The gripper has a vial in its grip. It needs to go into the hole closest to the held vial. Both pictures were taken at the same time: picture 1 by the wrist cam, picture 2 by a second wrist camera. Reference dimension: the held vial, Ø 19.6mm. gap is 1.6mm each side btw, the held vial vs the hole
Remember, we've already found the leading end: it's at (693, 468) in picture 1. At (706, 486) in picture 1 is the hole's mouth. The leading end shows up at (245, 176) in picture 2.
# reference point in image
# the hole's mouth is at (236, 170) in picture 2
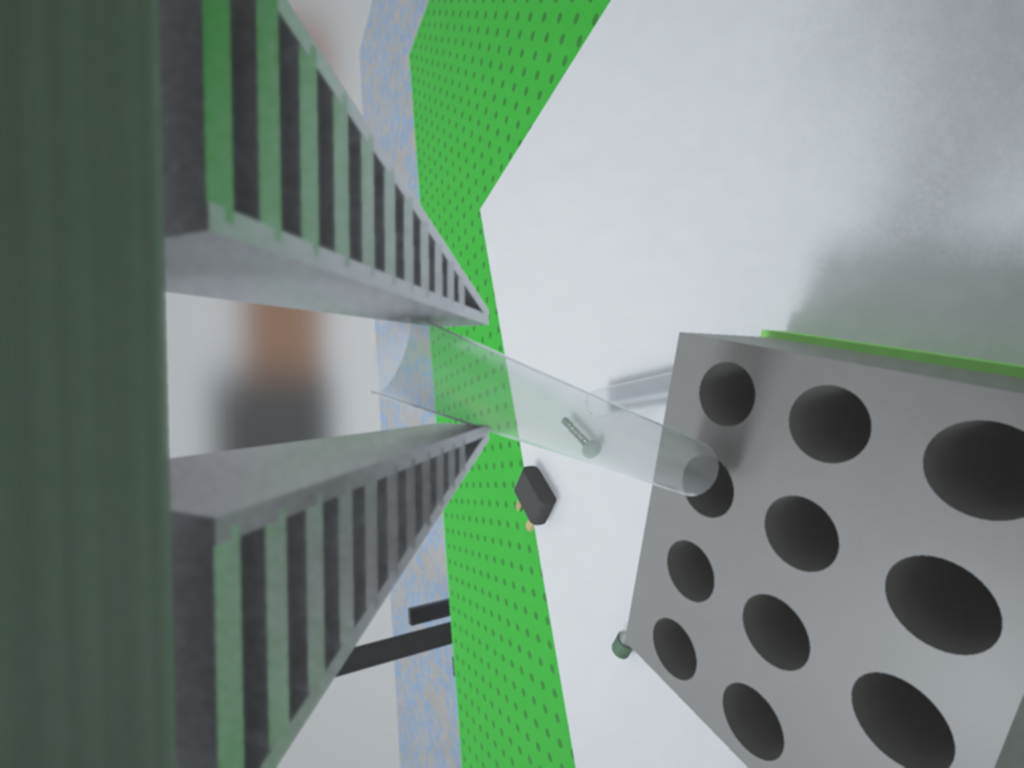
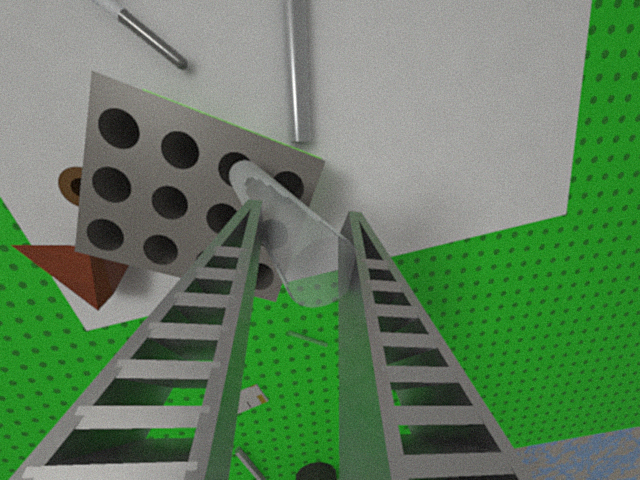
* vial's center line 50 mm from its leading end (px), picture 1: (596, 431)
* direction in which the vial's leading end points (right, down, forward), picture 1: [0.78, 0.31, 0.54]
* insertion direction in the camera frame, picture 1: [0.88, -0.02, 0.48]
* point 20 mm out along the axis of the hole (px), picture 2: (228, 171)
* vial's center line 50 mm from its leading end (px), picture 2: (263, 198)
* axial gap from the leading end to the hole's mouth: 9.8 mm
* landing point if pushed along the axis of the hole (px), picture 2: (248, 175)
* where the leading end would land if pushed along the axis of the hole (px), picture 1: (712, 466)
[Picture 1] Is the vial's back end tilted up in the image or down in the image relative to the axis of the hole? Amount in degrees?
up, 17 deg
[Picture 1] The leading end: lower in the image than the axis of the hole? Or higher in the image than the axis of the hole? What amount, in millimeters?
higher, 6.8 mm
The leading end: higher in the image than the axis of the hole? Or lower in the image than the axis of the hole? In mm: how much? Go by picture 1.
higher, 6.8 mm
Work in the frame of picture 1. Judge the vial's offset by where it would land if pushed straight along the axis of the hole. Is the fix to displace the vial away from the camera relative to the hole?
Yes
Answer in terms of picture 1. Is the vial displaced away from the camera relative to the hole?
No
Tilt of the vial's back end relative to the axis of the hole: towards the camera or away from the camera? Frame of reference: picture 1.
towards
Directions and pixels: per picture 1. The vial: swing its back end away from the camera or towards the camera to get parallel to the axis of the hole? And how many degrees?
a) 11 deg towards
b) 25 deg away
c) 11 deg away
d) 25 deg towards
c
